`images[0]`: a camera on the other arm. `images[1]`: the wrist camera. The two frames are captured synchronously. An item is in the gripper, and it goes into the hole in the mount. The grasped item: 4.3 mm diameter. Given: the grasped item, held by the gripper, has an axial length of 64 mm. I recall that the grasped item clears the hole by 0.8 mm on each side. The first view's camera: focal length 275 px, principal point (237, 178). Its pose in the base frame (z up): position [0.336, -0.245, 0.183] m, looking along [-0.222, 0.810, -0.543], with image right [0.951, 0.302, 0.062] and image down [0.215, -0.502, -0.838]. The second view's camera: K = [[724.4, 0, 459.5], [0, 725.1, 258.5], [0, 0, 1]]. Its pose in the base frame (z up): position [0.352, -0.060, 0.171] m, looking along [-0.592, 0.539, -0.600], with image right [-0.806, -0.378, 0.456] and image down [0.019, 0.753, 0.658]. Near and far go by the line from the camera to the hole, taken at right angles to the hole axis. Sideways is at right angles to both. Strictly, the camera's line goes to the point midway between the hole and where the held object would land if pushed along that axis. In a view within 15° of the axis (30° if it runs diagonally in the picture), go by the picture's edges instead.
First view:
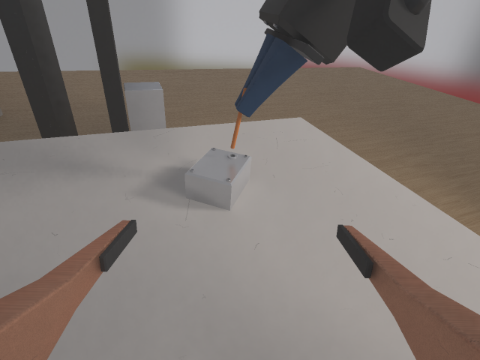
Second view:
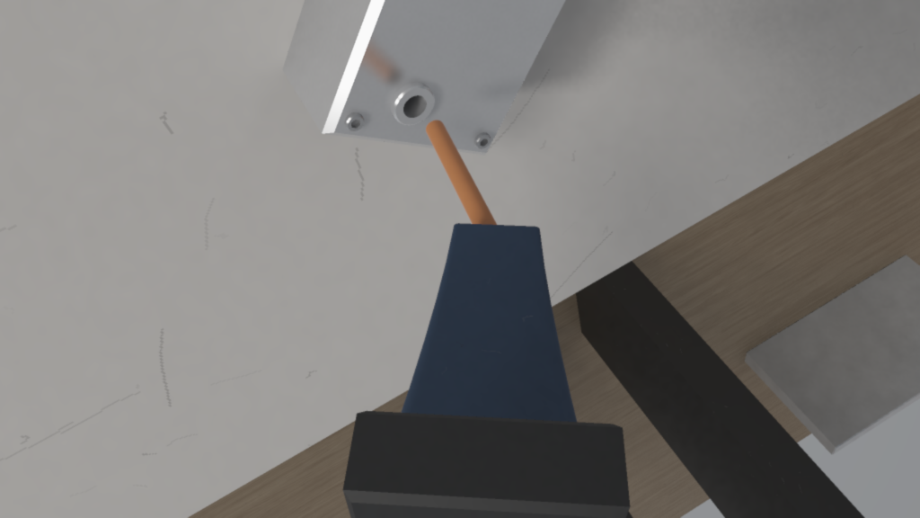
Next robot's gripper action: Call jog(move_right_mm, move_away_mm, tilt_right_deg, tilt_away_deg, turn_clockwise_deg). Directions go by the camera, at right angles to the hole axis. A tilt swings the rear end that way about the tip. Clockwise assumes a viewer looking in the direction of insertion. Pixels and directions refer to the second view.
jog(-0.6, -0.3, 7, 5, 0)
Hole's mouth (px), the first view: (232, 155)
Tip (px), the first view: (232, 148)
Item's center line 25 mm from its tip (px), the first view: (237, 126)
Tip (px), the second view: (434, 127)
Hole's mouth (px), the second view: (415, 106)
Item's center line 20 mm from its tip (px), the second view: (462, 182)
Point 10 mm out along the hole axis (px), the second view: (433, 130)
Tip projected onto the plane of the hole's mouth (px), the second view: (417, 105)
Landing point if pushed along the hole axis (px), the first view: (232, 155)
